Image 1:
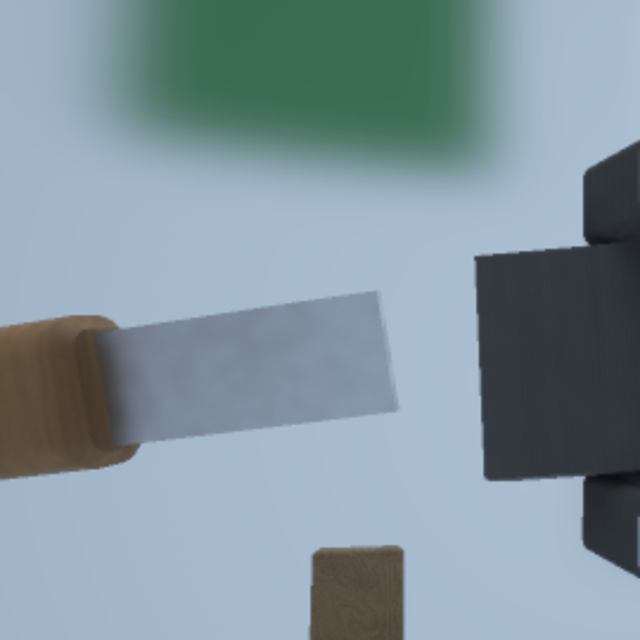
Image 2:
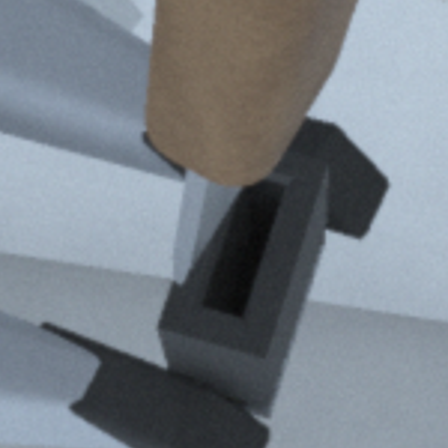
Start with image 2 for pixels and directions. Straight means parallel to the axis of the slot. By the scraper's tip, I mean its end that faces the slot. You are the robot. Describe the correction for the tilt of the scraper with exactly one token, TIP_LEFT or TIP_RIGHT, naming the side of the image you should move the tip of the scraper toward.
TIP_RIGHT
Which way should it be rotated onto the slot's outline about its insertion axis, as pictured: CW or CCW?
CCW
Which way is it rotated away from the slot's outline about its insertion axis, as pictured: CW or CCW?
CW
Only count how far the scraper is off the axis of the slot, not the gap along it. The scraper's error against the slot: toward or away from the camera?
Toward
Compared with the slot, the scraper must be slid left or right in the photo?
Right
